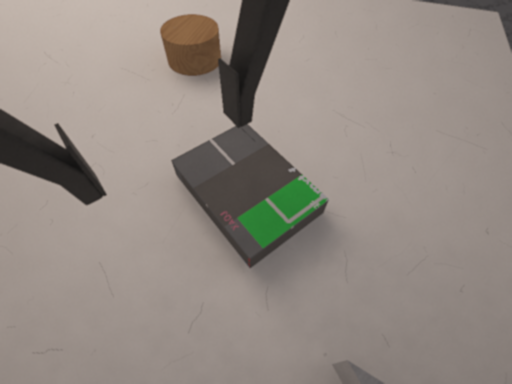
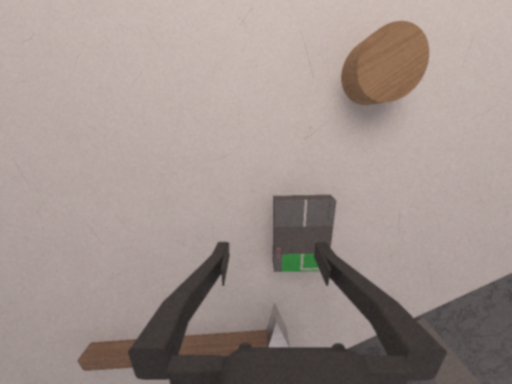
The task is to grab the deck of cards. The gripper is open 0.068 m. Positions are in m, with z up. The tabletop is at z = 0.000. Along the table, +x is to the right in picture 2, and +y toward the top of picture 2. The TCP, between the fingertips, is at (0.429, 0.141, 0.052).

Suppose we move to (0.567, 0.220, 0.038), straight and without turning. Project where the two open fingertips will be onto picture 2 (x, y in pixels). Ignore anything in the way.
(414, 147) and (506, 147)

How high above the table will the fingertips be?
0.038 m

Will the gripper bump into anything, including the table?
No.
